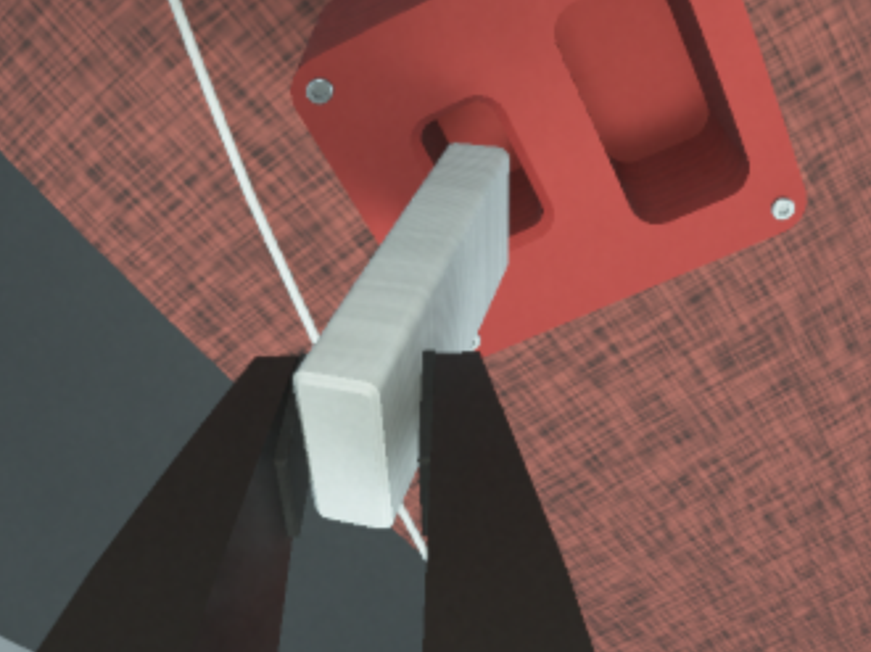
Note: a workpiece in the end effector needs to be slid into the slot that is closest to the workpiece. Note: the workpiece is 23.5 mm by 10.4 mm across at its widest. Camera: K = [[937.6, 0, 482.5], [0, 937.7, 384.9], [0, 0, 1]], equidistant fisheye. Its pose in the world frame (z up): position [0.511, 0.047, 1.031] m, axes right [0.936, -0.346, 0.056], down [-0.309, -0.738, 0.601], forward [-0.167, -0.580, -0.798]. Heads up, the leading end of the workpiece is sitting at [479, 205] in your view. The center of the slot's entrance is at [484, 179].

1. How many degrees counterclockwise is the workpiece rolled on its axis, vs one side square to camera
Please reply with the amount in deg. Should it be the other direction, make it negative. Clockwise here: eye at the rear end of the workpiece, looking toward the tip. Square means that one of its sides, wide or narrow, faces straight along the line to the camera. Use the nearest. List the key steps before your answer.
Across its tip, its midline runs from [455, 203] to [503, 208]
Square to the camera, that would run from [457, 193] to [501, 218]
So it's rolled about 26° counterclockwise
So: 26
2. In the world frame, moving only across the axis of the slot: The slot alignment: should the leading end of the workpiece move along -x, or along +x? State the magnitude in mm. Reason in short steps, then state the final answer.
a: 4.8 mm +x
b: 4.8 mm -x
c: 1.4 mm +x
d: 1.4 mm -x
Move right ≈ 1.4 mm, along [0.97, -0.24, 0.00]
Move to the far side ≈ -0.3 mm, along [-0.24, -0.97, 0.00]
x: 1.4 × 0.97 + -0.3 × -0.24 = 1.4 mm
So: c
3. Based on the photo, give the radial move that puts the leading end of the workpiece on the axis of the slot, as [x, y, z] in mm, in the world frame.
[1.4, 0.0, 0.0]
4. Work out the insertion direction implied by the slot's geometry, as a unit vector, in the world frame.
[0.00, 0.00, -1.00]
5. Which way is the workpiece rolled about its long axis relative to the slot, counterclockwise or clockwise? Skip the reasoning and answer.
Clockwise
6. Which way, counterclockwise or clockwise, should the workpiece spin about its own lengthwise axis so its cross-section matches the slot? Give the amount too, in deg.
25° counterclockwise
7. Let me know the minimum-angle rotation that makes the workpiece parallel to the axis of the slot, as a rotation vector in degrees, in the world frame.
[4, 17, 0]
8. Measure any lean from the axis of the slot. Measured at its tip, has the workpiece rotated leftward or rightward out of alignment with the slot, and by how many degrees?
Rightward, 18°
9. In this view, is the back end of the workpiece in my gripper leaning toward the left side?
Yes
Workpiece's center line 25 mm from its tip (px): [436, 284]
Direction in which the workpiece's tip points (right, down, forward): [0.25, -0.61, 0.75]
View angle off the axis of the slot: 25°
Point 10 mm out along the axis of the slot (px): [487, 204]
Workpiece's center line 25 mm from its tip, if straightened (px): [488, 281]
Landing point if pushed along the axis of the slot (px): [476, 182]
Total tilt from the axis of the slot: 18°
